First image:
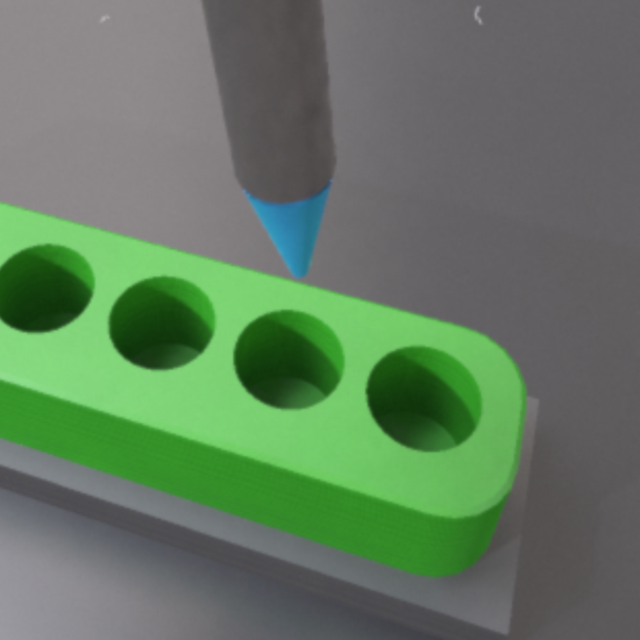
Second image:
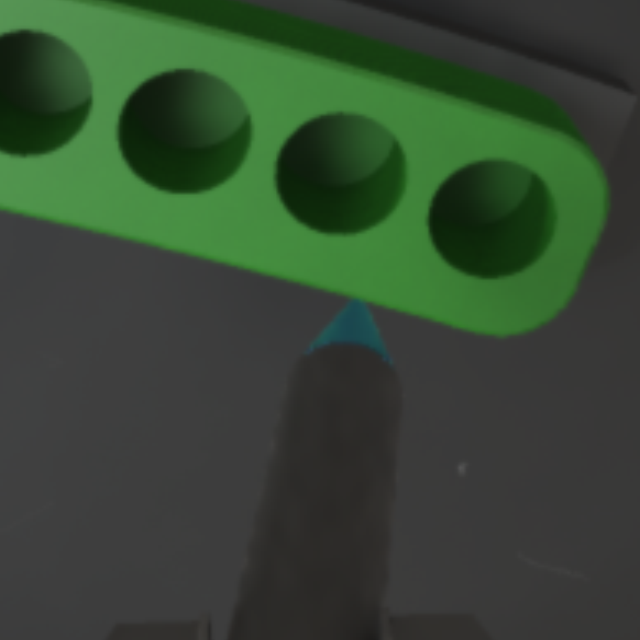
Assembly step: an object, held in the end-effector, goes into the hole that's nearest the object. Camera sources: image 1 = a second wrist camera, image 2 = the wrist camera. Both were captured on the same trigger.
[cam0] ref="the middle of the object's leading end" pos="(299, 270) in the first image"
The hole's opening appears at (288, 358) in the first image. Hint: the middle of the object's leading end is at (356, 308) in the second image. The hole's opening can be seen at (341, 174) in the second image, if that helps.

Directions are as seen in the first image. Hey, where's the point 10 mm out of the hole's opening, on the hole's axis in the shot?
(290, 322)
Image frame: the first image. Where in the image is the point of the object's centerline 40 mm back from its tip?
(269, 52)
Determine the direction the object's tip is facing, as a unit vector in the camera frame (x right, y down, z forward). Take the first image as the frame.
[0.14, 0.70, 0.70]
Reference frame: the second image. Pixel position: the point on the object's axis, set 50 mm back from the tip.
(320, 547)
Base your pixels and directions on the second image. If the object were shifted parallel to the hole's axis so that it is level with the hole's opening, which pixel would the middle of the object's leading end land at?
(343, 214)
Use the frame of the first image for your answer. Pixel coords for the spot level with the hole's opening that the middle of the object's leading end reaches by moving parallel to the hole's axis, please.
(292, 391)
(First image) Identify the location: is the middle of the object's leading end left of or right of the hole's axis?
right
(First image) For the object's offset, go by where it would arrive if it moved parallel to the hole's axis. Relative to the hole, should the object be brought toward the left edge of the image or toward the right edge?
It should be brought toward the left edge.
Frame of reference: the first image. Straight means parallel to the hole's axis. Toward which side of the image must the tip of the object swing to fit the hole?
Left
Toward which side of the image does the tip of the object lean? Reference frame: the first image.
Right
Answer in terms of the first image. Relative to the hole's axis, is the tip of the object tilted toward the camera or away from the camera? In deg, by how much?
away, 1 degree
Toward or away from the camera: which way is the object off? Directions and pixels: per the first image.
Toward the camera
